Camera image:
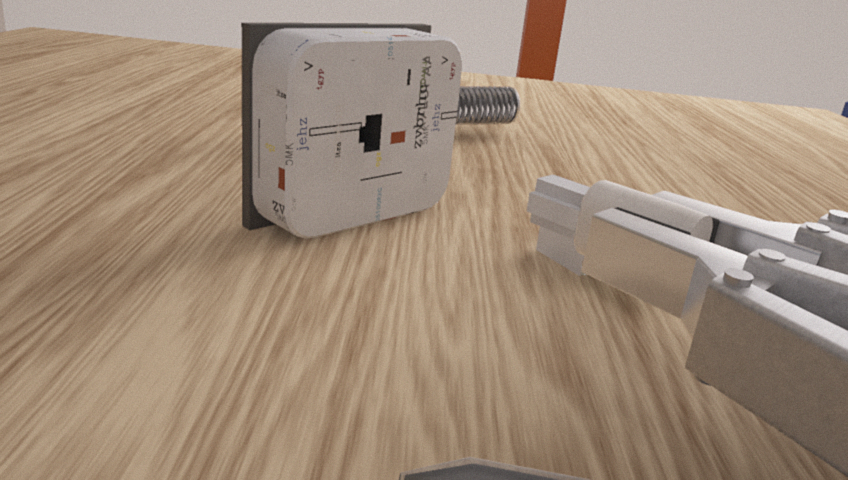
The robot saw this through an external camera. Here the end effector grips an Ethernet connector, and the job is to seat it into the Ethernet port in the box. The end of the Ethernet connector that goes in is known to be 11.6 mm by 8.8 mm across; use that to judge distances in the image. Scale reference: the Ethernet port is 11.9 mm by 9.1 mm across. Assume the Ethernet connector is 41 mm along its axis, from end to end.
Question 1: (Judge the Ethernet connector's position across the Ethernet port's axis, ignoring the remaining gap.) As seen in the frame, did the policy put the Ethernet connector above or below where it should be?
Below
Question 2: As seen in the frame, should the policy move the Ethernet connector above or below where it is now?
Above
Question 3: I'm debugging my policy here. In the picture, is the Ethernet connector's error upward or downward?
Downward
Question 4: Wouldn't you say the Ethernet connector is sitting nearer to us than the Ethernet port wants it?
No
